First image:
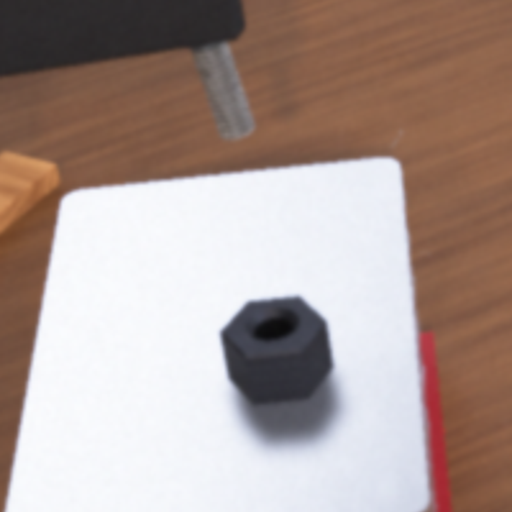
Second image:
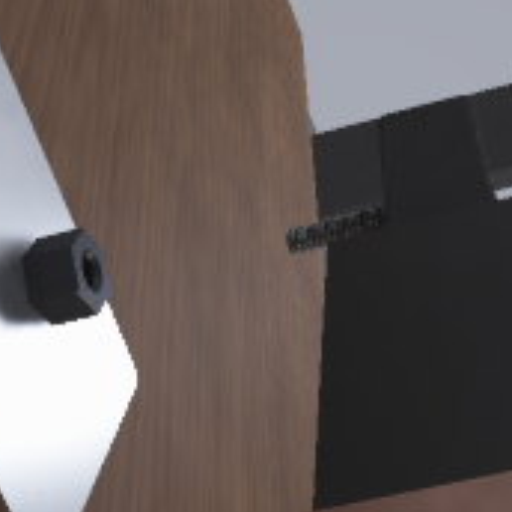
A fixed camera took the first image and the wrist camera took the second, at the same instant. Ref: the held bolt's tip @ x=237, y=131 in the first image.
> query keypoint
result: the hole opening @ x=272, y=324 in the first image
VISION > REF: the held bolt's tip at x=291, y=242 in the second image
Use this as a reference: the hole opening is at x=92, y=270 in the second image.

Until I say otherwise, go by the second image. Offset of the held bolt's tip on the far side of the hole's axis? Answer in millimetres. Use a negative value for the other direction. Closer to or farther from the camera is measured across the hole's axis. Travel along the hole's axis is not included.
1.8
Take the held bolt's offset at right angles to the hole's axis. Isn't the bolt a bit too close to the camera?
No
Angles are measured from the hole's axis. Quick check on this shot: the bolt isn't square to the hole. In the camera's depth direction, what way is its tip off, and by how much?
Away from the camera, 9°
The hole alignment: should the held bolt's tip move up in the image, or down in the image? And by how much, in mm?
Up, 3.6 mm
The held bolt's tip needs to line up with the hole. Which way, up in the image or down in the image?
Up
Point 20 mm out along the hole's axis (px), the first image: x=252, y=211
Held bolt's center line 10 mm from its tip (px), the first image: x=215, y=65
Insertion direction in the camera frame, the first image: [0.08, 0.81, 0.58]
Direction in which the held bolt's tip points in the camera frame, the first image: [0.22, 0.82, 0.52]
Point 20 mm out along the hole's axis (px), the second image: x=198, y=244
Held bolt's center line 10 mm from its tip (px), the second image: x=344, y=229
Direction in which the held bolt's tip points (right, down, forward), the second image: [-0.93, 0.24, 0.28]
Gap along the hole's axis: 35.7 mm
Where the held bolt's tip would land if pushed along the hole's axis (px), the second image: x=100, y=289
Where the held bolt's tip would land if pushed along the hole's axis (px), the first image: x=274, y=340
